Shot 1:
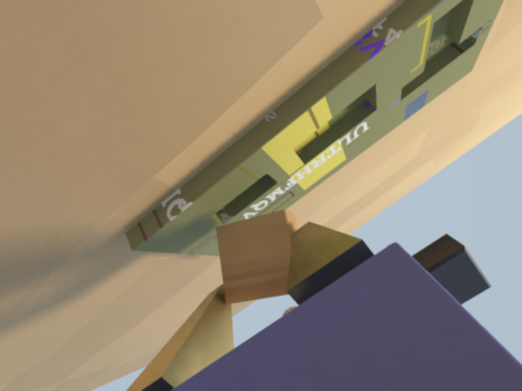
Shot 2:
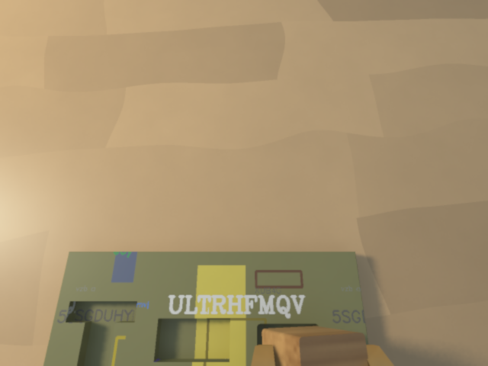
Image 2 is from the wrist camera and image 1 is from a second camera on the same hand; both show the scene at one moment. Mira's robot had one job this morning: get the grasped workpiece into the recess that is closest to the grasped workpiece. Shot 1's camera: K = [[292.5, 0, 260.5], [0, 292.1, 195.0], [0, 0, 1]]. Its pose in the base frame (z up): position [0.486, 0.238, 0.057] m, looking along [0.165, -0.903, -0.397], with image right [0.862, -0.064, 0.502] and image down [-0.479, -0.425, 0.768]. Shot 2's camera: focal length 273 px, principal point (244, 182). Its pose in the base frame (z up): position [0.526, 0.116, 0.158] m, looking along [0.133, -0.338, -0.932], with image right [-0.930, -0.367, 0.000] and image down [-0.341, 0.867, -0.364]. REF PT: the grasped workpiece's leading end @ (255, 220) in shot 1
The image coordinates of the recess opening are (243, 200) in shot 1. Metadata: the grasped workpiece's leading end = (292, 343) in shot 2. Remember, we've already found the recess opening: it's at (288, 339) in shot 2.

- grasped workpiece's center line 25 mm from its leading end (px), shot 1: (266, 285)
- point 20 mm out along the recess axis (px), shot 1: (268, 241)
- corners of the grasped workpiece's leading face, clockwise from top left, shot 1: (214, 227), (286, 208), (295, 213), (229, 230)
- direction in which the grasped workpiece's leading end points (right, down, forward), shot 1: [-0.17, -0.95, 0.28]
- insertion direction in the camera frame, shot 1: [-0.50, -0.77, 0.40]
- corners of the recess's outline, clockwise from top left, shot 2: (256, 323), (319, 323), (321, 356), (257, 356)
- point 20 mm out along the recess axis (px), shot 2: (296, 348)
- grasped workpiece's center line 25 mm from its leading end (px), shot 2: (328, 353)
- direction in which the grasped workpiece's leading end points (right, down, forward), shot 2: [-0.39, 0.35, 0.85]
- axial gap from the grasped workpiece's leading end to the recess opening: 9.9 mm
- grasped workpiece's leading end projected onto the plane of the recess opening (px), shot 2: (288, 339)
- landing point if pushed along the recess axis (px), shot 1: (243, 201)
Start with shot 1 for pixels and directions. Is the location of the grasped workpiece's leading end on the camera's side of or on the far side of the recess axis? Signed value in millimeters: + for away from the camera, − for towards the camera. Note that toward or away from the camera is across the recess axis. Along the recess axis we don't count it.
0.0
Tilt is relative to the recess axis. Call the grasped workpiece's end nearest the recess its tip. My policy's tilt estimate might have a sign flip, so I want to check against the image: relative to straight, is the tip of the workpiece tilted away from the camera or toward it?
The tip is tilted toward the camera.
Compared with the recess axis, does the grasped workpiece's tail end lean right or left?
left
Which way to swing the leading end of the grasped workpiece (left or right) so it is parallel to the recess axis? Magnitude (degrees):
left, 21.5 degrees
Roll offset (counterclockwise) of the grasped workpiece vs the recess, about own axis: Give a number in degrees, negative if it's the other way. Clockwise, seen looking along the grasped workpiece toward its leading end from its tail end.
0.0
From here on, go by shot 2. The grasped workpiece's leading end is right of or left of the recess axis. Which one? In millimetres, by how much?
right, 0.1 mm
